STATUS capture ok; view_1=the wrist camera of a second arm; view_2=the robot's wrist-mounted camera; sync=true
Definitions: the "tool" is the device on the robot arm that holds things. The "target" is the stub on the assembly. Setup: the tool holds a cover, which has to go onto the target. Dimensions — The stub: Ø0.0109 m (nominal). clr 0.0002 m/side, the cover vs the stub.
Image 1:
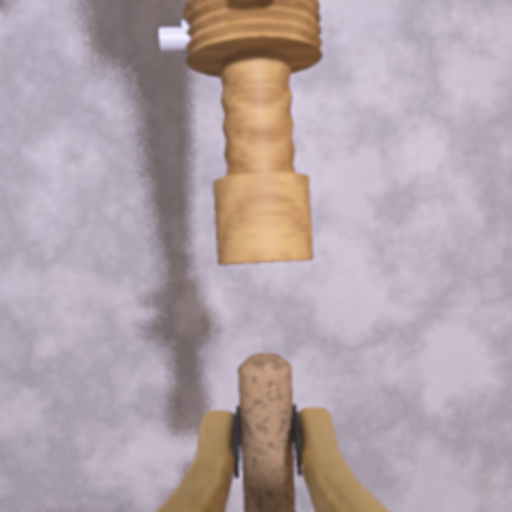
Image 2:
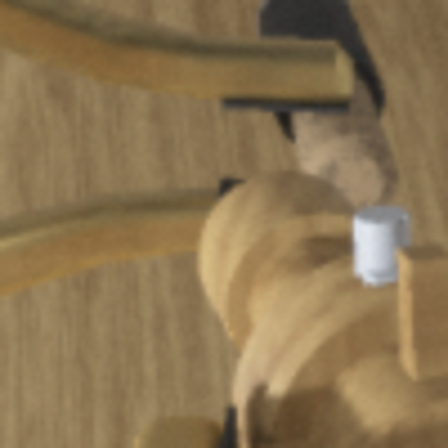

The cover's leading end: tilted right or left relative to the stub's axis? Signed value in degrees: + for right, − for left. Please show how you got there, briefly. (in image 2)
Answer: Leading end at (281, 250)
30 mm back along its center line: (357, 360)
If it were straight, that would be at (298, 368)
The difference has a component of 59.0 px right
At about 11.54 px/mm, that's 59.0 / 11.54 = 5.1 mm
Its rear end leans asin(5.1 / 30) = 10° that way, so its leading end points left
Answer: -10
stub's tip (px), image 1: (264, 357)
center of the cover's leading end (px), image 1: (265, 262)
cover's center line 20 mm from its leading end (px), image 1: (259, 152)
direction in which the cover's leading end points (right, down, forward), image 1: [0.05, 1.00, 0.03]
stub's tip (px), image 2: (353, 183)
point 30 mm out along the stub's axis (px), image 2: (380, 275)
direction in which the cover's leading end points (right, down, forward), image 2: [-0.26, -0.23, 0.94]
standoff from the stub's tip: 21.1 mm
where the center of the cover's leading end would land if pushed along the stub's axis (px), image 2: (271, 188)
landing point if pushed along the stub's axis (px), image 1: (269, 373)
